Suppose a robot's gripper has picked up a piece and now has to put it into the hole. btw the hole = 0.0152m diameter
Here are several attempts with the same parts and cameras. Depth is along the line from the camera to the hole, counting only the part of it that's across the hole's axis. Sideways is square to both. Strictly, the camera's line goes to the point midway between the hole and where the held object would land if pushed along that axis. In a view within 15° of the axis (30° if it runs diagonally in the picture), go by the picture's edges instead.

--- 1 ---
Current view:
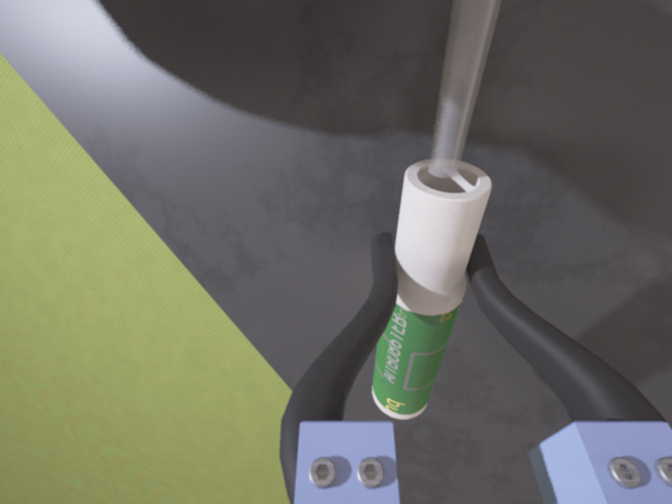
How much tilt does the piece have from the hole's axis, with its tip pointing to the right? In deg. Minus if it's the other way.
0

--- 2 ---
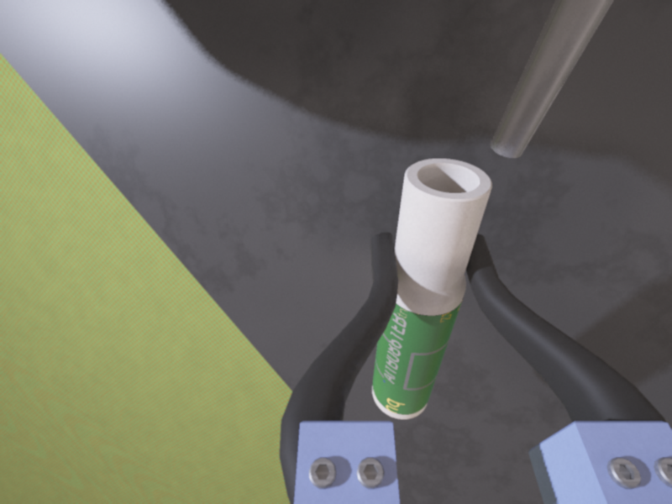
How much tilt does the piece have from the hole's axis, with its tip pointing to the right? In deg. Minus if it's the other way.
-9

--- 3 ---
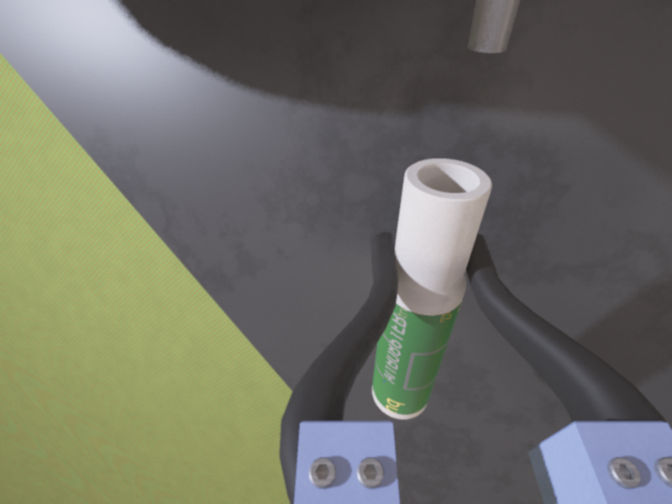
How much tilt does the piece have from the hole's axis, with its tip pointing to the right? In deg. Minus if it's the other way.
0

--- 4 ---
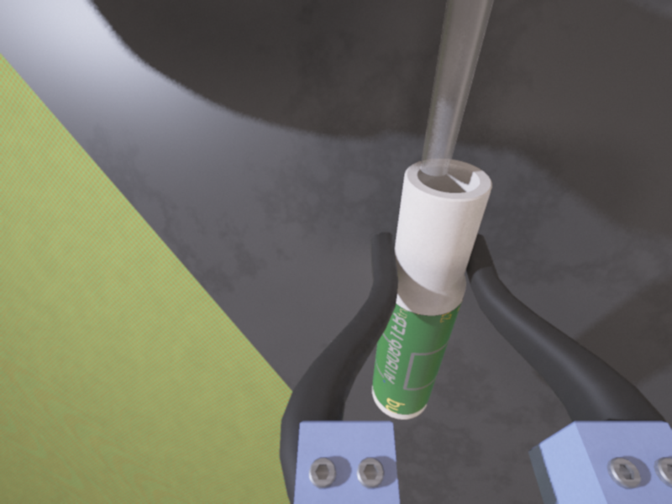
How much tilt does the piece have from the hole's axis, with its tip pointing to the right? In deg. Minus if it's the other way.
-1

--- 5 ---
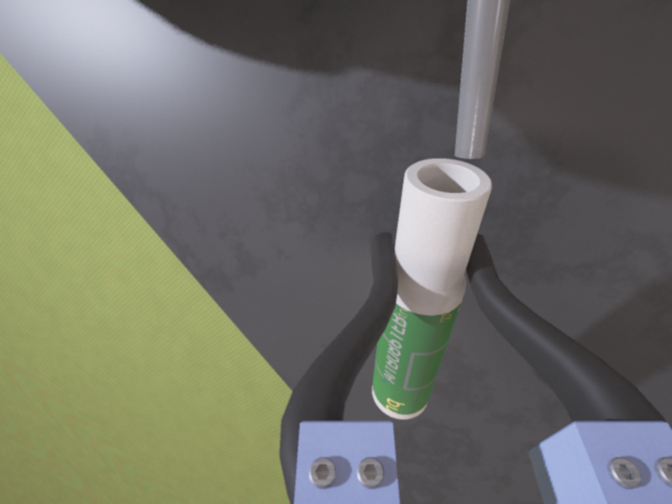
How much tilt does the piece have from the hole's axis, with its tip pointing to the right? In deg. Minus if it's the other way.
7

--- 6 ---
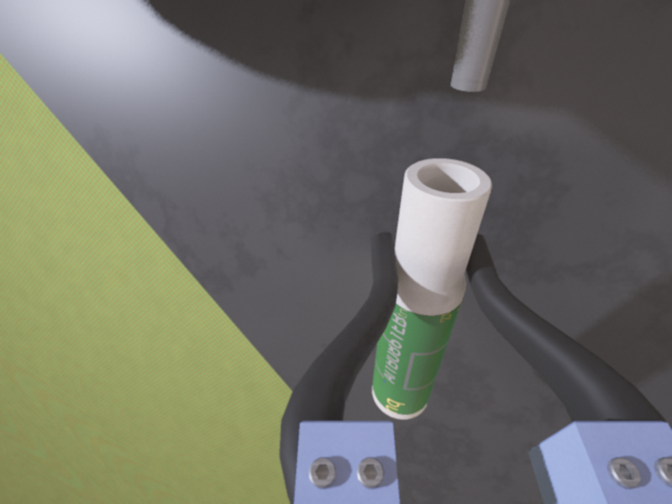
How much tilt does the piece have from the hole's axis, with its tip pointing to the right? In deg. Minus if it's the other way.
0

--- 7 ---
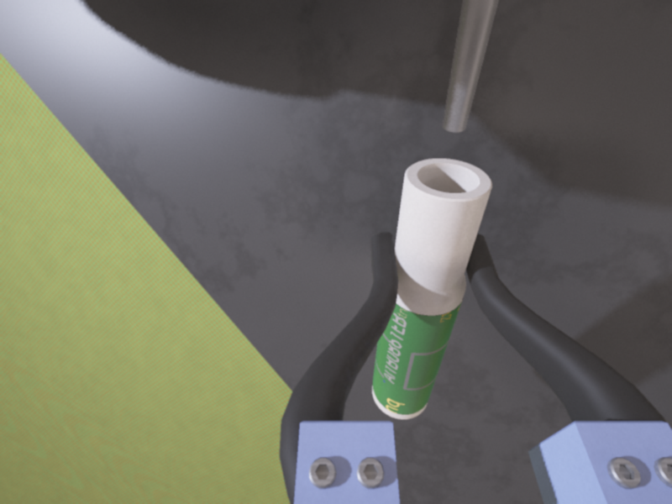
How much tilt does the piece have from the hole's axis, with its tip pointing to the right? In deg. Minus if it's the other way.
0

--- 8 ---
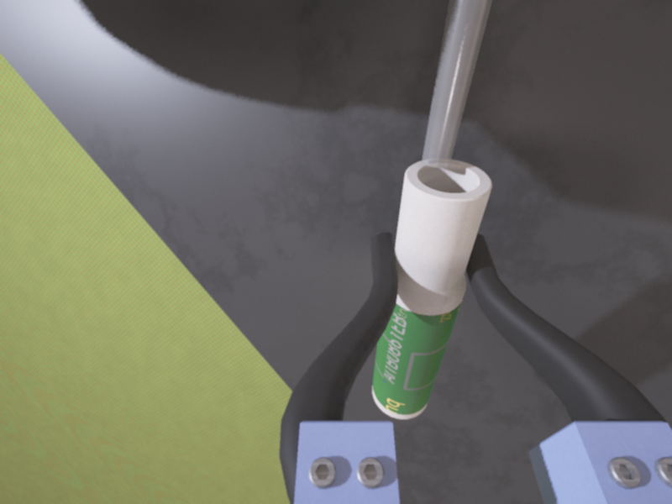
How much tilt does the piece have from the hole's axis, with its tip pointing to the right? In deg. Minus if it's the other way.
-1
